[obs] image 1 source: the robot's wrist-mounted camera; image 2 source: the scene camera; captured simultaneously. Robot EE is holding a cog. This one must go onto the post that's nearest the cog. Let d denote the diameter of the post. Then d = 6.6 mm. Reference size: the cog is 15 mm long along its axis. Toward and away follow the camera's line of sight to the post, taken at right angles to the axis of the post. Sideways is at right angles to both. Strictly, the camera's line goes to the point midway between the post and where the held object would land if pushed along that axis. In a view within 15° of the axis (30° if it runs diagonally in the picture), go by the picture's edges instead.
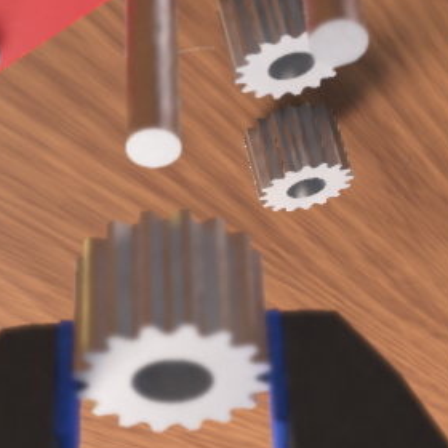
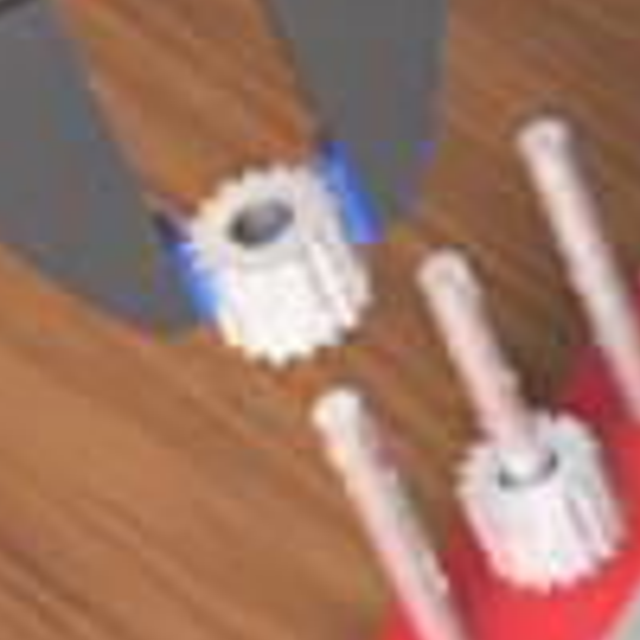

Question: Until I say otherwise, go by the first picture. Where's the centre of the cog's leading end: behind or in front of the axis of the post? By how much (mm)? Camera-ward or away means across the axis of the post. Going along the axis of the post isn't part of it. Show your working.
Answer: The first picture: leading end at (169, 268), post at (153, 148)
The second picture: leading end at (297, 302), post at (335, 409)
Let g be the gap along the axis, d the offset away from the first picture's camera, and s the offset to the right in the first picture
s ≈ 1.5 mm
In the first picture it looks 13.2 mm out along the axis: 0.73 g + 0.68 d = 13.2
In the second picture it looks 14.7 mm out along the axis: 0.74 g - 0.67 d - 0.01 s = 14.7
Solving: g = 19.0 mm, d = -1.0 mm
So: in front, 1.0 mm
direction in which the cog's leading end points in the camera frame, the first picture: [-0.05, -0.83, 0.55]
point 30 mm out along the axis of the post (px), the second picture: (261, 252)
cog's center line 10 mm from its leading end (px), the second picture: (272, 249)
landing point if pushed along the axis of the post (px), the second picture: (344, 400)
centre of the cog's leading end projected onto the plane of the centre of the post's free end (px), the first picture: (166, 142)

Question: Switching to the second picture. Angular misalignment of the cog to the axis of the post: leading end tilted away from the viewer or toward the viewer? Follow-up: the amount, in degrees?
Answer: away, 1 degree
